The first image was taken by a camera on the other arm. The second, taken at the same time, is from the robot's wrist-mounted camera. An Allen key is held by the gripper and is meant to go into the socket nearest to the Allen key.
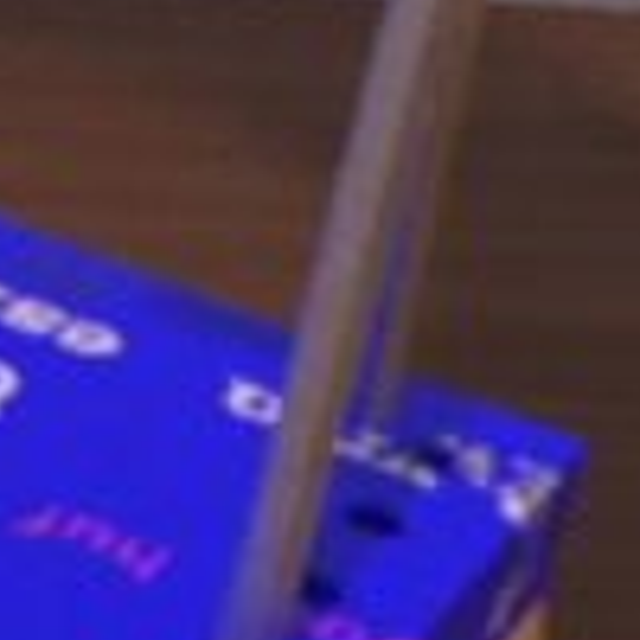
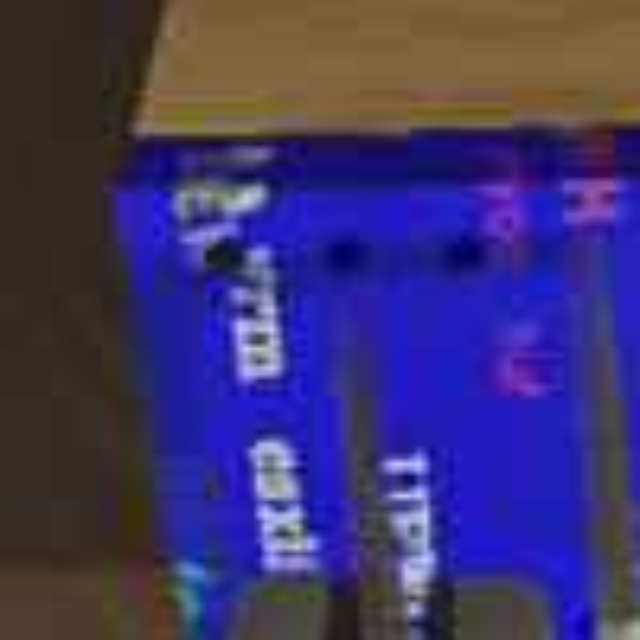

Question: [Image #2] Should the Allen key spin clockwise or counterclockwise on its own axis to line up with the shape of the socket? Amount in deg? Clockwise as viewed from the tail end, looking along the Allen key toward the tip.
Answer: Hard to tell from this view: somewhere between 3.0° clockwise and 33.0° counterclockwise. I'd look again from closer, or from another side.
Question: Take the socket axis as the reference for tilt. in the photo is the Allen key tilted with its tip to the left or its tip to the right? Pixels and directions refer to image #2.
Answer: left
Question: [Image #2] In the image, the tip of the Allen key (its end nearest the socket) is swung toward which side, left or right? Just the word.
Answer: left
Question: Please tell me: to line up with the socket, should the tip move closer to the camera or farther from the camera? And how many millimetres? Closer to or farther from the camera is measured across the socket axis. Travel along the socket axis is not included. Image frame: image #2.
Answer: closer, 2.4 mm
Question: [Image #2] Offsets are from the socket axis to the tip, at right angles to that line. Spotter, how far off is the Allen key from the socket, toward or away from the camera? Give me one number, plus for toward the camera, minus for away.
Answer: -2.4 mm
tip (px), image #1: (360, 411)
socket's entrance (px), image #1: (375, 519)
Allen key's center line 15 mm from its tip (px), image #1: (407, 205)
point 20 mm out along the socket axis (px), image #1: (456, 236)
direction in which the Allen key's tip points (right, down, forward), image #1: [-0.25, 0.83, 0.49]
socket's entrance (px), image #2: (344, 257)
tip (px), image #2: (350, 318)
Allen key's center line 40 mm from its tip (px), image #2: (381, 602)
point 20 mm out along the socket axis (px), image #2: (327, 373)
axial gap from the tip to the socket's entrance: 7.0 mm
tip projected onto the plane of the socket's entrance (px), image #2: (355, 280)
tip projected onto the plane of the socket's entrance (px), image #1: (333, 509)
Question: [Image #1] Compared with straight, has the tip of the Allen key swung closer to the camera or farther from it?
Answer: farther
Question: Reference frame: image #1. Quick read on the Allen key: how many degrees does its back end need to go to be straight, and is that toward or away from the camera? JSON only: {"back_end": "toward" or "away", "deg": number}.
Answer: {"back_end": "away", "deg": 6.6}
